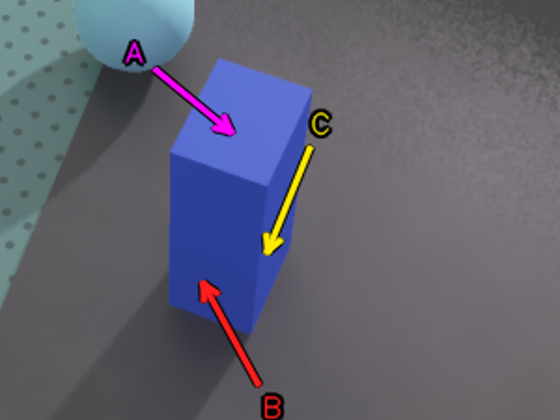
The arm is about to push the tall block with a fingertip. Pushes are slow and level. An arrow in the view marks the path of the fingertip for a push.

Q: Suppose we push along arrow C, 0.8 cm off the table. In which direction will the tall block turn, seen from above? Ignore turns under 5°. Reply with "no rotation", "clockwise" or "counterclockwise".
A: clockwise
